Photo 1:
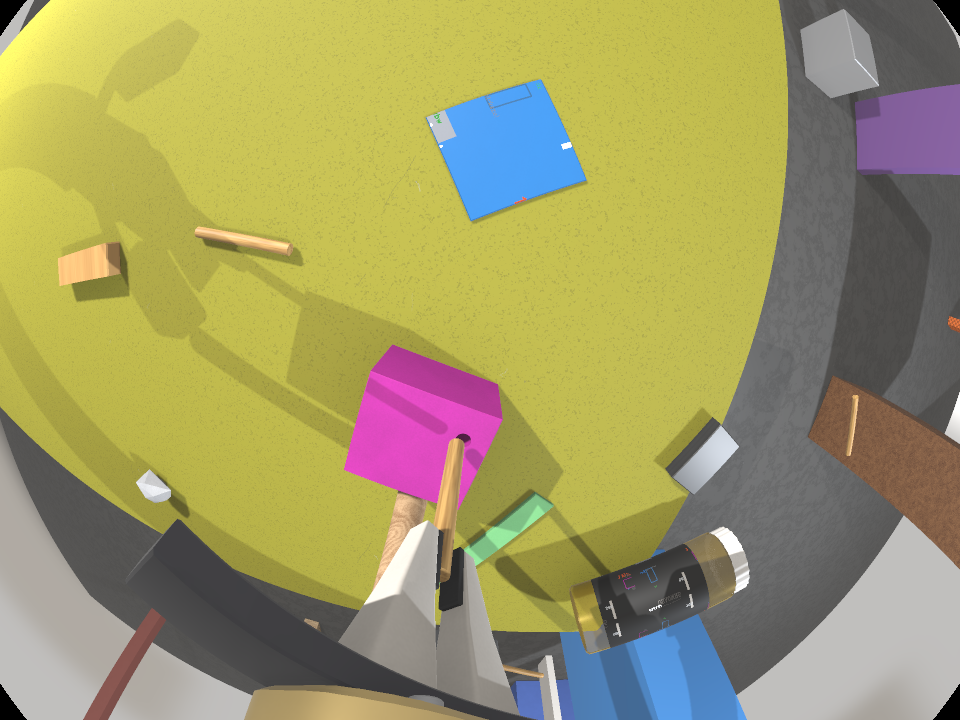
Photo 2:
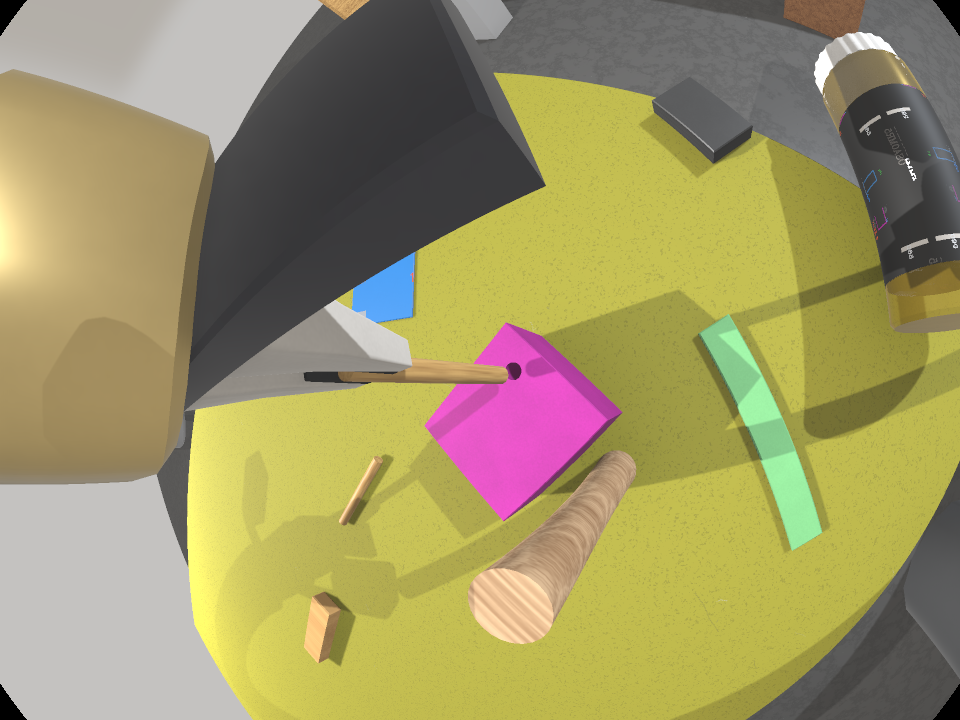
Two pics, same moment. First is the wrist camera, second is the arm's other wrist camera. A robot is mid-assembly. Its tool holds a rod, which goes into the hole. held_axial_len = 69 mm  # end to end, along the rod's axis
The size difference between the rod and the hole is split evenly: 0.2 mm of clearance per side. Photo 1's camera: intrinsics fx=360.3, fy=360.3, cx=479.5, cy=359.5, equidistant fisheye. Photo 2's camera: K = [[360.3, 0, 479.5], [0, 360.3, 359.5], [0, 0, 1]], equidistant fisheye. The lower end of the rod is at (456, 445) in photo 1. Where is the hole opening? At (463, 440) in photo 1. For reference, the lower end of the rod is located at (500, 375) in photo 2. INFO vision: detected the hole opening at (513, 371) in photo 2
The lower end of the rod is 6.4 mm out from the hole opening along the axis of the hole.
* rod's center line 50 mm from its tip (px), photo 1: (444, 526)
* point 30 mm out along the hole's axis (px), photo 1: (460, 482)
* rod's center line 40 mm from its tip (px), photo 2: (430, 371)
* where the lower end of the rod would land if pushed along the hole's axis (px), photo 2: (507, 375)
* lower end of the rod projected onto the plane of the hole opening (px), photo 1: (457, 437)
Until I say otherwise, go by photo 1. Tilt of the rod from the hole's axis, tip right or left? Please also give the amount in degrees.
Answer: right, 1 deg
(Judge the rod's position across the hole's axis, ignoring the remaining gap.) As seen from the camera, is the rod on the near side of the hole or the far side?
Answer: near
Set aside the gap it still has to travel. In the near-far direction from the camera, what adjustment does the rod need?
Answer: Move it farther from the camera.
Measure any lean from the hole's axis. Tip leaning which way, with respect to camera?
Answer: Away from the camera.
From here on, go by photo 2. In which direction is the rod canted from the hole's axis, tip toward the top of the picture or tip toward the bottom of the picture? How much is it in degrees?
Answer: up, 1 deg
